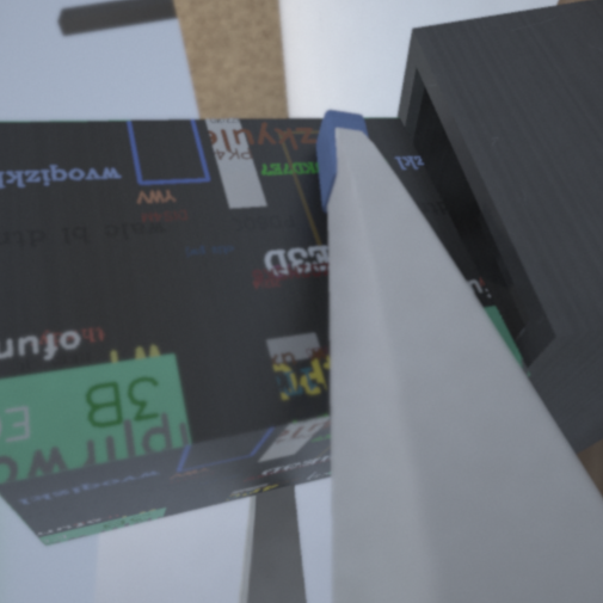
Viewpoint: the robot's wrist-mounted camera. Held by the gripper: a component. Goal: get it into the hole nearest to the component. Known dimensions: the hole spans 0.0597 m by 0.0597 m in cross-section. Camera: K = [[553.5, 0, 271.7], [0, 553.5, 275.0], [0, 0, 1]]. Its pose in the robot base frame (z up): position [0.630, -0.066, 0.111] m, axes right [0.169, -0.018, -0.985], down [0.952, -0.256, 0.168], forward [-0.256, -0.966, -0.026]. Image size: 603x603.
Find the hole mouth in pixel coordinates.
(433, 262)
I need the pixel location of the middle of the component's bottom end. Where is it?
(394, 304)
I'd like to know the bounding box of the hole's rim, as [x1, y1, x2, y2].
[387, 79, 522, 419]
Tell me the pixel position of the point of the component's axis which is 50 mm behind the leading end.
(179, 333)
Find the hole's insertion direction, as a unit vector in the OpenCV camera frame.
[0.99, -0.17, 0.03]
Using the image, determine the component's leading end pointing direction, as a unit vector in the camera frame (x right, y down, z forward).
[0.94, -0.10, 0.32]
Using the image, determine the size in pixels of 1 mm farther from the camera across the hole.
1.3
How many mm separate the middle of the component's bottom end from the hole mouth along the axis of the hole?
12.3 mm
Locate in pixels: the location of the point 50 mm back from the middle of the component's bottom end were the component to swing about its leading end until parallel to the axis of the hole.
(180, 341)
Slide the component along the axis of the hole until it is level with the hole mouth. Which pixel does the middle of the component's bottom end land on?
(446, 295)
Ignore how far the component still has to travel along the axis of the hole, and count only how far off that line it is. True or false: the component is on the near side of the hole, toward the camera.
True
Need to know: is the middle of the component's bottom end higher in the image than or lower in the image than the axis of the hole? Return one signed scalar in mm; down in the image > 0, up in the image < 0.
8.0
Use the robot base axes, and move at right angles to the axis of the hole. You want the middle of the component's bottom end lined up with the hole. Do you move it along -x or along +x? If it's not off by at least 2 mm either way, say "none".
-x
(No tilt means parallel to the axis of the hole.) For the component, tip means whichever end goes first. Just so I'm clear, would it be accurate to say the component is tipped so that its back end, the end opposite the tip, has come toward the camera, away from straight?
Yes
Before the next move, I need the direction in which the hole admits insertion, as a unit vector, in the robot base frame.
[0.00, 0.00, -1.00]
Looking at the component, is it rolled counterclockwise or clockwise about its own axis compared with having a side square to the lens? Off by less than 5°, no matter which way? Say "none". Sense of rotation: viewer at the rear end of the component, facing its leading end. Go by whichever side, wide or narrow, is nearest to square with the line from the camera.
Counterclockwise
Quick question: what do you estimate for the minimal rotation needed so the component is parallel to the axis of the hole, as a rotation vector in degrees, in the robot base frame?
[18, -1, 0]
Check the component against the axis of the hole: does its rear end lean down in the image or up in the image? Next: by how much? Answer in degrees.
Up, 2.3°
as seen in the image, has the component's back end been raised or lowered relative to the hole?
it's been raised.
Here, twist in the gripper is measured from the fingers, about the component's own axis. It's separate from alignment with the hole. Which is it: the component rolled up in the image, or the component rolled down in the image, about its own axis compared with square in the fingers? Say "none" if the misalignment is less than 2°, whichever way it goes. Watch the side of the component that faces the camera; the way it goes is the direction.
Down
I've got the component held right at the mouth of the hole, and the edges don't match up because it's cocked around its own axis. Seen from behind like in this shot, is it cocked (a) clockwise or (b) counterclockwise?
a
